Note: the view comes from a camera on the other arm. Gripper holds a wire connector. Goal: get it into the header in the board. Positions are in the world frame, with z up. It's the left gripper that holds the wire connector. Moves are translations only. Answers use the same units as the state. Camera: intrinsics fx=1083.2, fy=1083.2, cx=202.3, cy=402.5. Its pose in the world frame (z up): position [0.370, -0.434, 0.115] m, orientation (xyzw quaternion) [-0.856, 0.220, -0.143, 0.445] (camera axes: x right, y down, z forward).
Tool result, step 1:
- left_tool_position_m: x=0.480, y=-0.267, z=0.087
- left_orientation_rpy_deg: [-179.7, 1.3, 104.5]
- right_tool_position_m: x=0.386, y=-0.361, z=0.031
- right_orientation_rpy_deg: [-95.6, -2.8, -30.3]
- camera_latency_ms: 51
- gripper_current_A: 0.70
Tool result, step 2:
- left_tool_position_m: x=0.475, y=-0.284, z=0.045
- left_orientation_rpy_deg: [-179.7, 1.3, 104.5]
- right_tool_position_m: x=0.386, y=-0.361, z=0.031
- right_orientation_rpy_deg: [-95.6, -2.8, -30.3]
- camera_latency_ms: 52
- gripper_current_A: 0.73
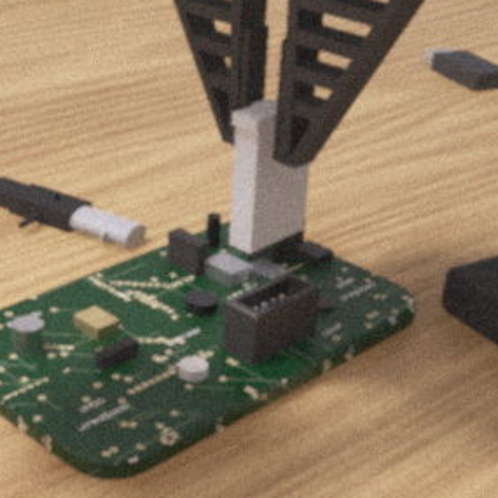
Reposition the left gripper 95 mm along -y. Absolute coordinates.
x=0.475, y=-0.379, z=0.045

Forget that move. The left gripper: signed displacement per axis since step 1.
x=-0.005, y=-0.017, z=-0.042

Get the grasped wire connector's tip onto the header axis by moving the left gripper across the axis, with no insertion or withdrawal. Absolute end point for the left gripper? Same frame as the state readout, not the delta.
x=0.478, y=-0.283, z=0.045
